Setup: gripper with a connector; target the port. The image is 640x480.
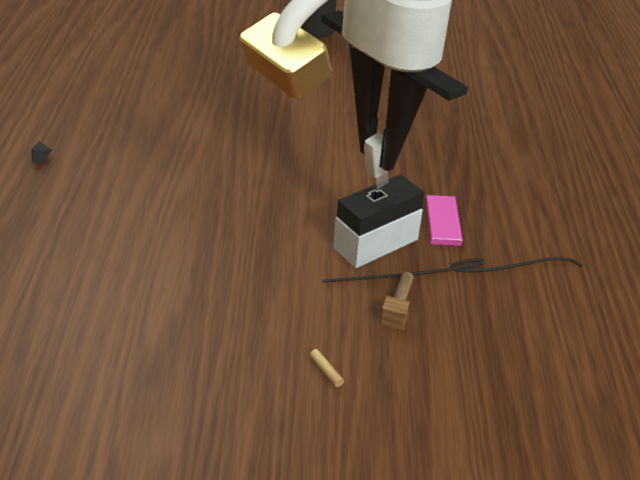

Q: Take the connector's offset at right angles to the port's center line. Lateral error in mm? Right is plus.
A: 1.2 mm
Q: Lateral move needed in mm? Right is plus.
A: -1.2 mm
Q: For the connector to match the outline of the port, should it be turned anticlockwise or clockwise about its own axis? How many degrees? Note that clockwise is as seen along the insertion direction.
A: 1.7 degrees clockwise
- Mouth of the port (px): (377, 195)
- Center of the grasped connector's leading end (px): (380, 184)
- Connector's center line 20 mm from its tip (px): (378, 164)
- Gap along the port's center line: 11.8 mm
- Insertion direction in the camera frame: [-0.05, 0.76, 0.65]
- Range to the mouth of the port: 65.3 cm
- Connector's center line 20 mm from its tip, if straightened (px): (382, 162)
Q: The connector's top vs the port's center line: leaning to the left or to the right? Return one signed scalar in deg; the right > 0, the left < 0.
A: -8.5
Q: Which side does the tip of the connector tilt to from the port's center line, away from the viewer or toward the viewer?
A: Away
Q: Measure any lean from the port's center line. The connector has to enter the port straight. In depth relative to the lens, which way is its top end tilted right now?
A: Toward the lens
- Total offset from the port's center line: 1.8 mm
